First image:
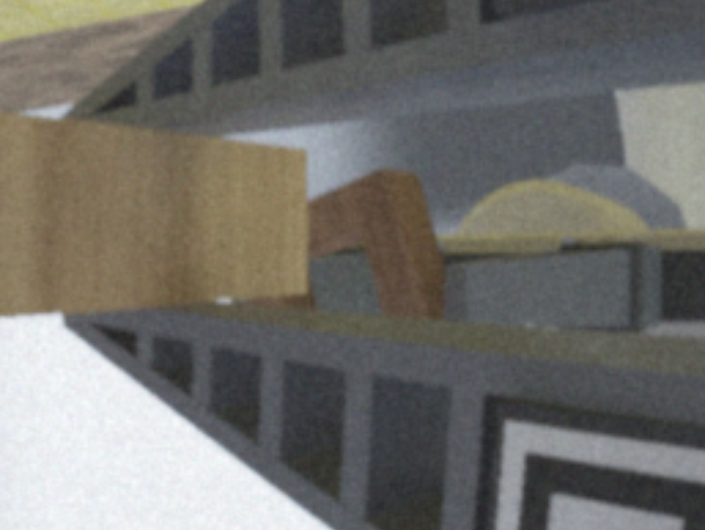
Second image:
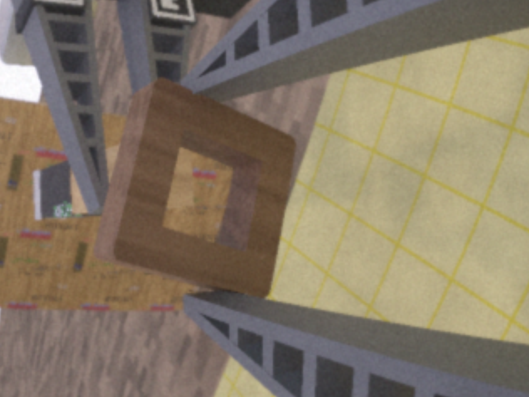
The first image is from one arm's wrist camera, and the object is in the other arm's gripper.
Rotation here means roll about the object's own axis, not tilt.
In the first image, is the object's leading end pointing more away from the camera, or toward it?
toward
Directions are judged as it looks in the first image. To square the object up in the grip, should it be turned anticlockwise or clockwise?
clockwise
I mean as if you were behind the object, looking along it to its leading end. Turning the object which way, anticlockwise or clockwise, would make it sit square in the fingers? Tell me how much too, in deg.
17 deg anticlockwise
